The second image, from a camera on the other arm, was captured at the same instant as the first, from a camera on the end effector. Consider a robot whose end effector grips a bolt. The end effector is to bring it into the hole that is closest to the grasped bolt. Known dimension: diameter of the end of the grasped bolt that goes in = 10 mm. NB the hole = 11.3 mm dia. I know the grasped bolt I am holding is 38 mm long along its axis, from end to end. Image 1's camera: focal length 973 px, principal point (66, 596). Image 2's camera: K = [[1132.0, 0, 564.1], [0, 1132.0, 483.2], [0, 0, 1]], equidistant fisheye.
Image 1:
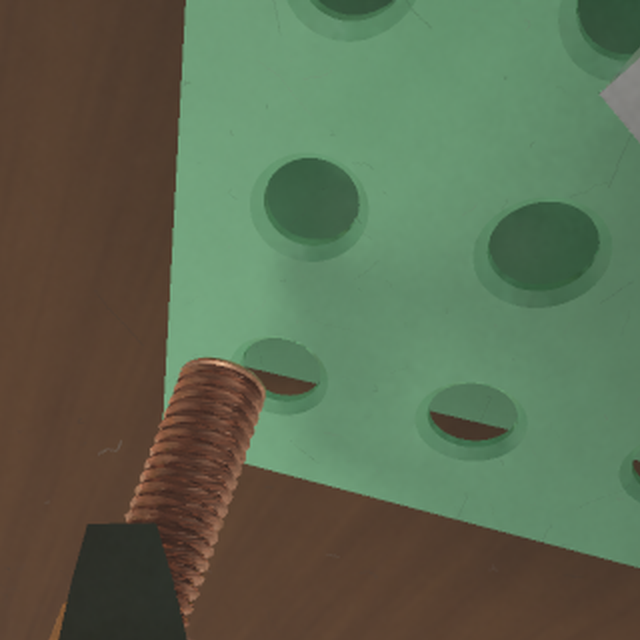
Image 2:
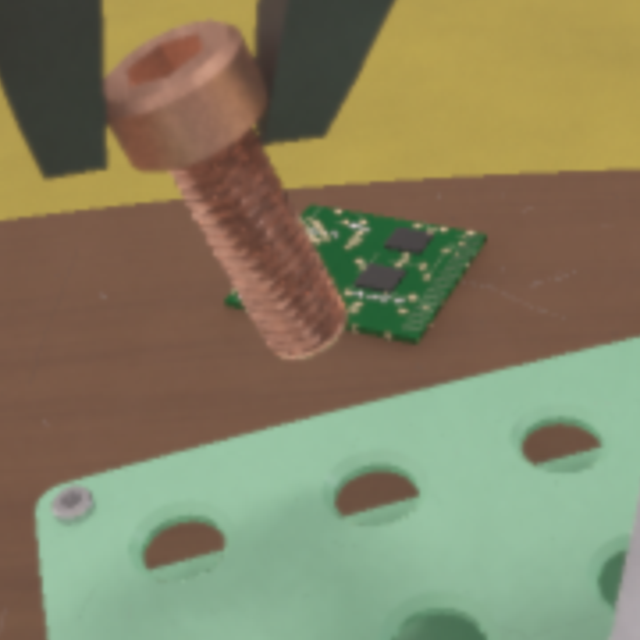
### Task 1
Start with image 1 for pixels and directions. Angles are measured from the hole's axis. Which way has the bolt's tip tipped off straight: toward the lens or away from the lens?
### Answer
Toward the lens, by 15.8°.

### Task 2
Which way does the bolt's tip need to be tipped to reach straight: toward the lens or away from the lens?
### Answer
Away from the lens, by 15.8°.

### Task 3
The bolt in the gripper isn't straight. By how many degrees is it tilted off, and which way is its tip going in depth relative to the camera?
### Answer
15.8°, tip toward the camera

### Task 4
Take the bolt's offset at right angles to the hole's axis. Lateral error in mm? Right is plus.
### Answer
-0.7 mm

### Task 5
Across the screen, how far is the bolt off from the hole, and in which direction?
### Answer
0.7 mm to the left

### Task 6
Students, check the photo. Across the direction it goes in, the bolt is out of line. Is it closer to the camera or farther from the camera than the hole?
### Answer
Farther

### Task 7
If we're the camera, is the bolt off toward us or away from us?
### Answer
away from us
